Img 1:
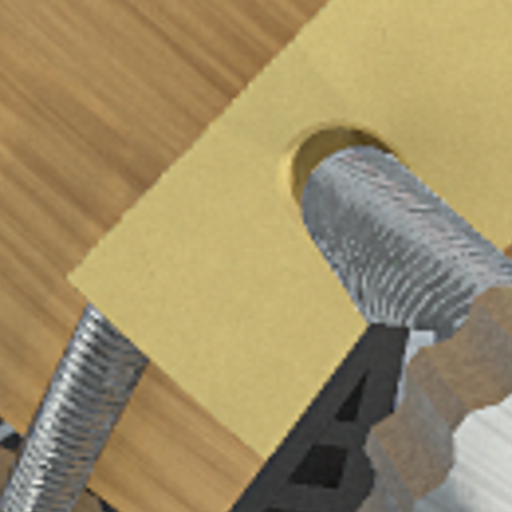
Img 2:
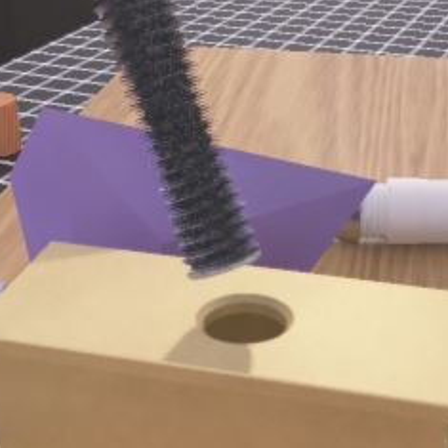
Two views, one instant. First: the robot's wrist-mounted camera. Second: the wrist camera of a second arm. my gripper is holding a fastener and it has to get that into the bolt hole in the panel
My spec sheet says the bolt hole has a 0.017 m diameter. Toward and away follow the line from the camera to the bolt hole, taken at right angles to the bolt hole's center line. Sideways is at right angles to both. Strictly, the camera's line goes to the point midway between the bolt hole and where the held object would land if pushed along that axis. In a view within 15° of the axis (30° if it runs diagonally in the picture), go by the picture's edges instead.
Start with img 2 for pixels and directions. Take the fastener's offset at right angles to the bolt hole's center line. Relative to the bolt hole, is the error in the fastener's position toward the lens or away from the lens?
Away from the lens
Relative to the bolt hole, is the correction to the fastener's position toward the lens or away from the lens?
Toward the lens
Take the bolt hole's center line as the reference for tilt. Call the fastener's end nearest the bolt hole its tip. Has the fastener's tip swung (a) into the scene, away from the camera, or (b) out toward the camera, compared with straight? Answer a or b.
b
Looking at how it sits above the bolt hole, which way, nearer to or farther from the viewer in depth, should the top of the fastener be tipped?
Toward the viewer
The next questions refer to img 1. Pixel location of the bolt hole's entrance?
(345, 187)
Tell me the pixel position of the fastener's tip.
(358, 203)
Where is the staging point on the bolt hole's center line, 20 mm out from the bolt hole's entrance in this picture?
(308, 245)
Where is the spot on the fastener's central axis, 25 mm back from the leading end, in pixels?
(405, 258)
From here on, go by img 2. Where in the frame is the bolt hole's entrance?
(244, 317)
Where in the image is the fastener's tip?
(225, 267)
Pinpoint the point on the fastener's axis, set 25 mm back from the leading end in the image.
(183, 146)
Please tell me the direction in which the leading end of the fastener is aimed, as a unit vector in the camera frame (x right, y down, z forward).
[0.32, 0.94, 0.15]
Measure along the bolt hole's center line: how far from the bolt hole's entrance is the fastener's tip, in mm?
10 mm
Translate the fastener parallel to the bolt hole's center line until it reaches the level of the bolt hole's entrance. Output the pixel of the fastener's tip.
(226, 310)
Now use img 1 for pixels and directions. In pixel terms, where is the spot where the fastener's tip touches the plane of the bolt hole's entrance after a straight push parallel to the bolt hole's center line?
(374, 175)
